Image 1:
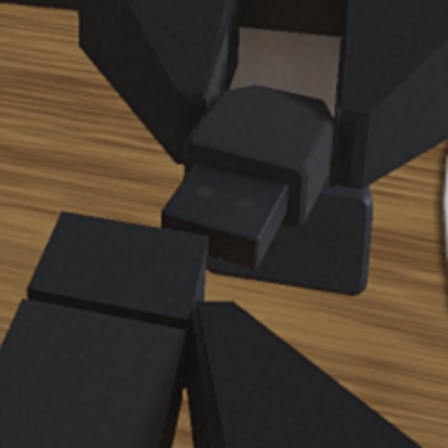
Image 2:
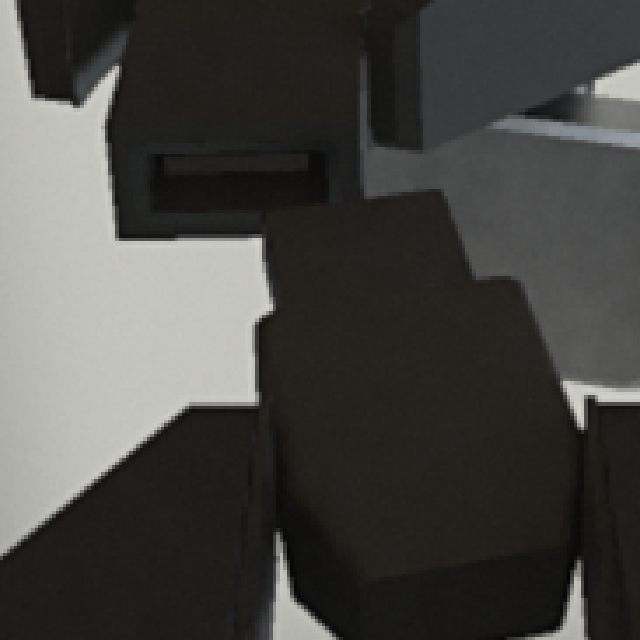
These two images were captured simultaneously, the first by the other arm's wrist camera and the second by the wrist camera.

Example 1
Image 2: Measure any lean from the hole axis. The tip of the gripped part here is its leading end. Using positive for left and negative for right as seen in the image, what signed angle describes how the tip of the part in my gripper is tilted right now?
12°

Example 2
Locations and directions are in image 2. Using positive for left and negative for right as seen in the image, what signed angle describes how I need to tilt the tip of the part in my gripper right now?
-12°

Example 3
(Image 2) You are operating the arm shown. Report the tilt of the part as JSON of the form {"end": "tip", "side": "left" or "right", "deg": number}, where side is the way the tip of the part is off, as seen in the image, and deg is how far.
{"end": "tip", "side": "left", "deg": 12}

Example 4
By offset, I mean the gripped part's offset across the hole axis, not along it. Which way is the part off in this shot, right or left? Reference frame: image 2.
It's off to the right.

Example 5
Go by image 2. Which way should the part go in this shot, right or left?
It should go left.

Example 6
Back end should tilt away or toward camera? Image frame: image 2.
away
